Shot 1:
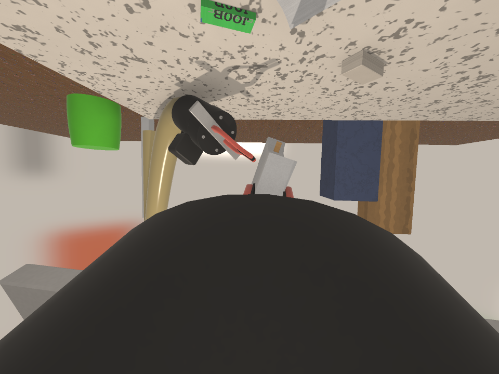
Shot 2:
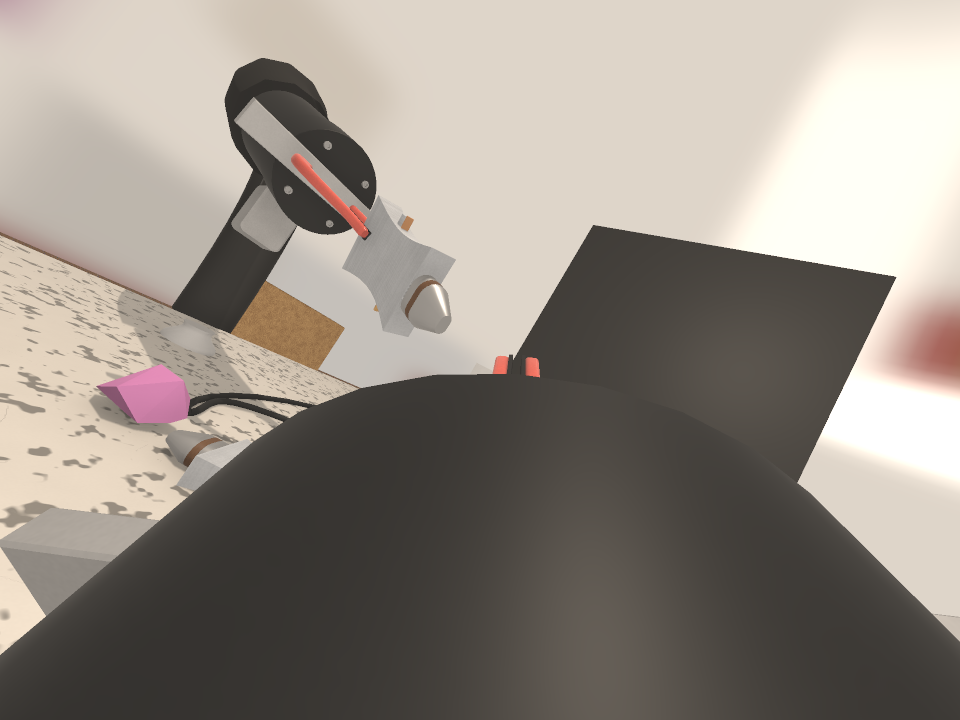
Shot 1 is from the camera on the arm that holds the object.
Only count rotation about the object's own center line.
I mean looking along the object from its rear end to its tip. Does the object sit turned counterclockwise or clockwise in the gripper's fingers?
Clockwise

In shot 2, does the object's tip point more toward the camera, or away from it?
Toward

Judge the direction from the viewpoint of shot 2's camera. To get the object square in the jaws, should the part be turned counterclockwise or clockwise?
Clockwise
